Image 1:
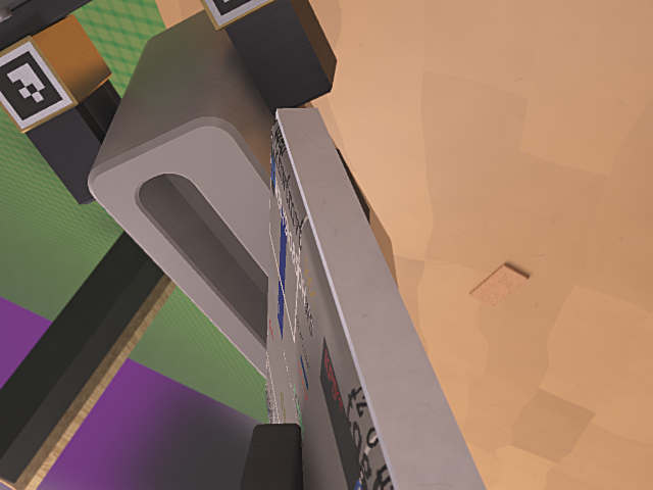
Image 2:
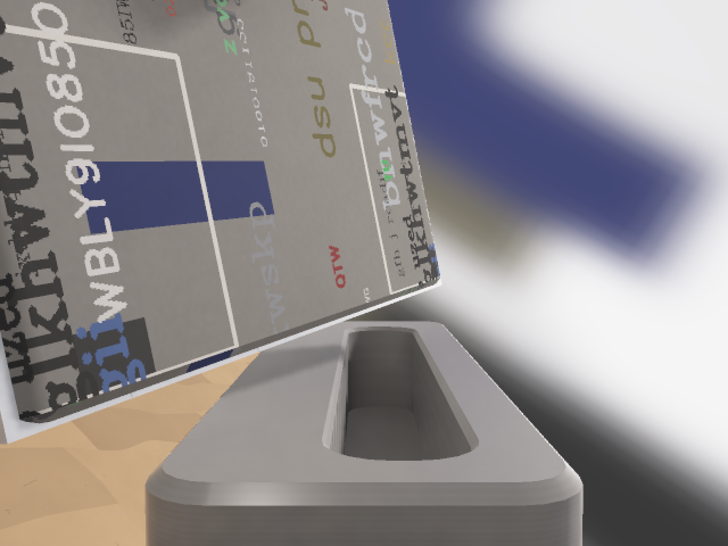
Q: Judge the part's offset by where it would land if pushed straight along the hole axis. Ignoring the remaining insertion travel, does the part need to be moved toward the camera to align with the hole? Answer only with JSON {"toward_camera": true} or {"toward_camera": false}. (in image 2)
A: {"toward_camera": false}

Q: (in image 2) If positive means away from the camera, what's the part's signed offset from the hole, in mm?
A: -8.9 mm

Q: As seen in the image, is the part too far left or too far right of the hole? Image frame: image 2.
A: Too far left

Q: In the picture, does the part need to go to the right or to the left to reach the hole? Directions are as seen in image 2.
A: It needs to go to the right.

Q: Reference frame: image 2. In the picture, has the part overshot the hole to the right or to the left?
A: It has overshot to the left.

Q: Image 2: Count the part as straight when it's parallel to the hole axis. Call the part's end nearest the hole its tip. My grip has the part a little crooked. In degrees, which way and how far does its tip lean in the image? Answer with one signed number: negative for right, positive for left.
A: -11°

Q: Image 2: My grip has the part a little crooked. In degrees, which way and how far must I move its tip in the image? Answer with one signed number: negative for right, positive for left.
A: 11°

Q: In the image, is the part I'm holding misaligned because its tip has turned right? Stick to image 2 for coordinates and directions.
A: Yes
